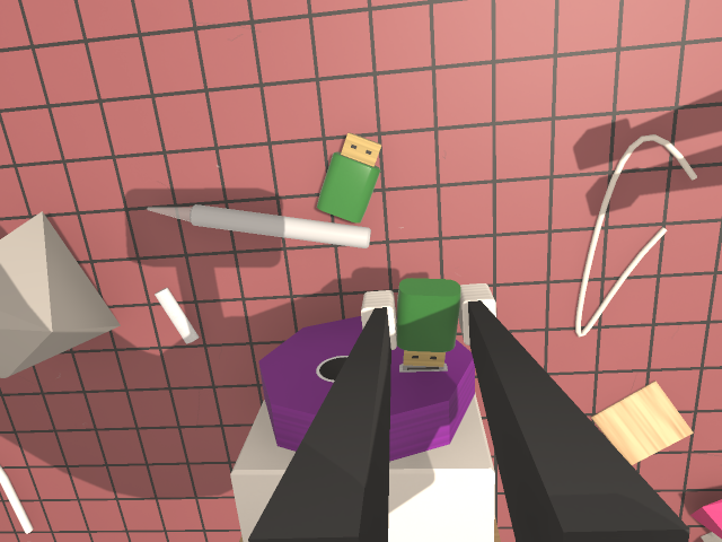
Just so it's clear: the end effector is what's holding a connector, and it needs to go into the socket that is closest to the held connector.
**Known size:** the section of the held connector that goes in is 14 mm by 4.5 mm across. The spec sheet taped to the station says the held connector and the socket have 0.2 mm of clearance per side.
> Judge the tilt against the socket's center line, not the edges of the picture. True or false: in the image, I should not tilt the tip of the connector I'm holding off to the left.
True
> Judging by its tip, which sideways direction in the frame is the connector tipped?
Left
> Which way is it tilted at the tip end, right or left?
left
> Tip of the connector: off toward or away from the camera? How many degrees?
Away, 15°
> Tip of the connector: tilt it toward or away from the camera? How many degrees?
Toward, 15°
